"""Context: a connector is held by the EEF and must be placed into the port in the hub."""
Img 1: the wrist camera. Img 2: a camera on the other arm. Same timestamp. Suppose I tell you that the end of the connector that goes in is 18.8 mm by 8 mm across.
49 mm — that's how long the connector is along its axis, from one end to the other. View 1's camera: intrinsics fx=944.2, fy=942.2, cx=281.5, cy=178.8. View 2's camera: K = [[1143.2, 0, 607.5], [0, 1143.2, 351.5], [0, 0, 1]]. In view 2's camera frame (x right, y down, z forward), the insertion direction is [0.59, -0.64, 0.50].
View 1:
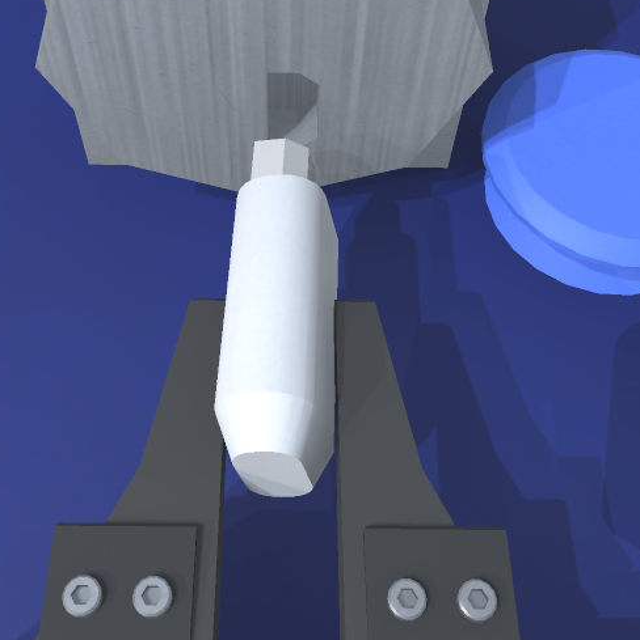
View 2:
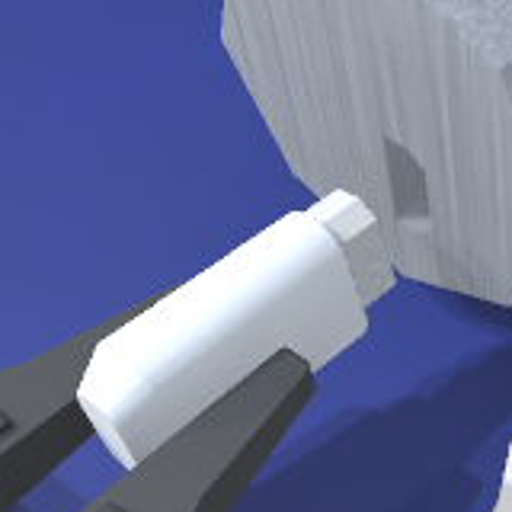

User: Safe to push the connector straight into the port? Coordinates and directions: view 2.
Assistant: No. Tilt the connector's rear end 4 deg down in the image, pivoting on its tip. Twist it 12 deg clockwise, as seen from its rear end. Move the connector 2.4 mm up in the image and 3.5 mm towards the camera. Then push it straight in.
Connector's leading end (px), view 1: (292, 175)
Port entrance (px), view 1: (292, 112)
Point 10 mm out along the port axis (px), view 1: (292, 161)
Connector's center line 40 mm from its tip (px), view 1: (277, 406)
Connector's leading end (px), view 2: (371, 243)
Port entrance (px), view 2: (409, 190)
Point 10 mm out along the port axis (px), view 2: (366, 226)
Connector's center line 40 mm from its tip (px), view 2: (165, 394)
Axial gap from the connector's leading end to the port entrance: 9.6 mm
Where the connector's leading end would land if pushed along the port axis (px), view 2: (411, 208)
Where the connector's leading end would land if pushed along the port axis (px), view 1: (292, 128)
